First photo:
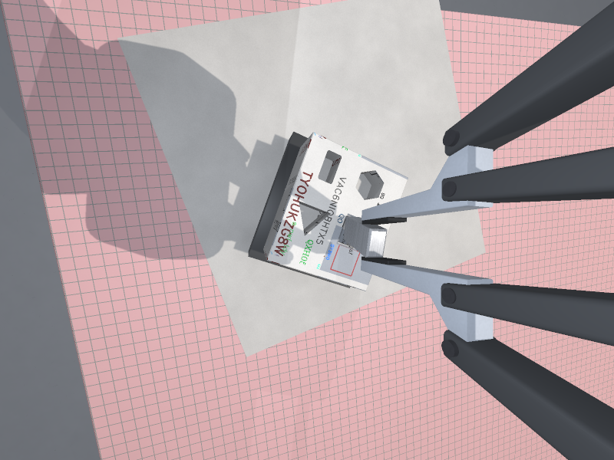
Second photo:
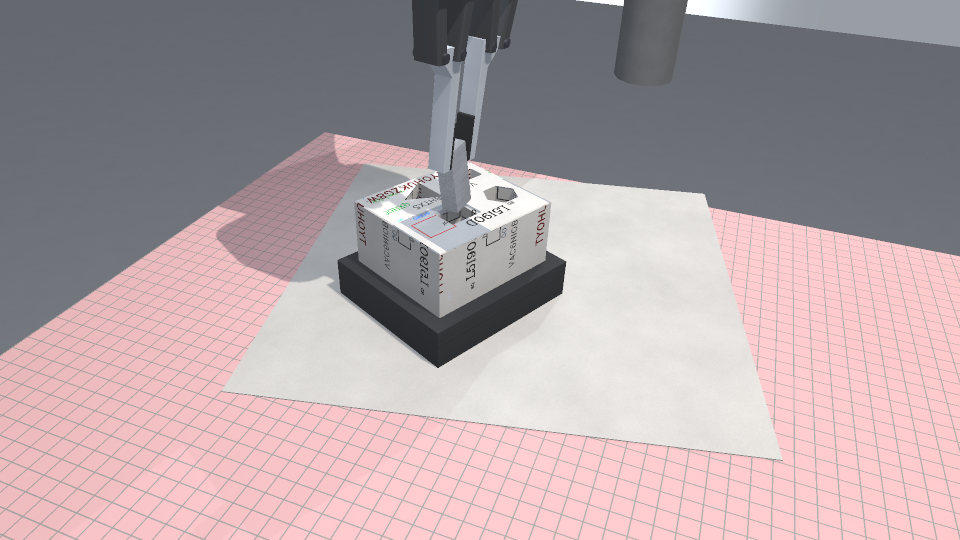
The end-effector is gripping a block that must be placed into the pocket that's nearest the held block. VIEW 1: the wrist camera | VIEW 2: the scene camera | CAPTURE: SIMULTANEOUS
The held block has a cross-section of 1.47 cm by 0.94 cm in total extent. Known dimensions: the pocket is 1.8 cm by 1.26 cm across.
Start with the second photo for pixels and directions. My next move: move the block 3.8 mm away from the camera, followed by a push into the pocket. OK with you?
No. That move goes the wrong way. Swing the block's back end 6.5° right and 5.0° away from the camera, pivoting on its leading end. Turn it 17.6° clockwise, as seen from its back end. Move the block 3.8 mm toward the camera. Then slide it straight in.
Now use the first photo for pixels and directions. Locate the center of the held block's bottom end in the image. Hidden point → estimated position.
x=351, y=227
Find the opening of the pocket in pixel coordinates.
x=352, y=232
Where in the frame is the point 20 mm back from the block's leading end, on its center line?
x=363, y=235
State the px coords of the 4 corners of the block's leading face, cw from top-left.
x=346, y=217, x=357, y=218, x=355, y=237, x=344, y=237
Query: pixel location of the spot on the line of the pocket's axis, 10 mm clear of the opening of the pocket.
x=359, y=234
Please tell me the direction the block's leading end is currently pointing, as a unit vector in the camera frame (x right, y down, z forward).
[-0.17, -0.23, 0.96]
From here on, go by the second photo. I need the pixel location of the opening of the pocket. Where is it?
x=457, y=212
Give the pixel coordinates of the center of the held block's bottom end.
x=457, y=205
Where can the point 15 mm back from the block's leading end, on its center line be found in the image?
x=454, y=181
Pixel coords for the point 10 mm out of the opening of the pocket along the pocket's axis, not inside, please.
x=457, y=196
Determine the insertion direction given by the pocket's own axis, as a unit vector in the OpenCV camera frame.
[-0.03, 0.82, 0.57]
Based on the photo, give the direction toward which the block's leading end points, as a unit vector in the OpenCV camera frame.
[0.08, 0.77, 0.64]
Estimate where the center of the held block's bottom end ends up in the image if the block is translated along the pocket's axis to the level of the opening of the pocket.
x=457, y=209
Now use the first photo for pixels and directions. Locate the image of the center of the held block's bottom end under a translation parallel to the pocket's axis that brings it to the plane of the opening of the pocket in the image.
x=349, y=227
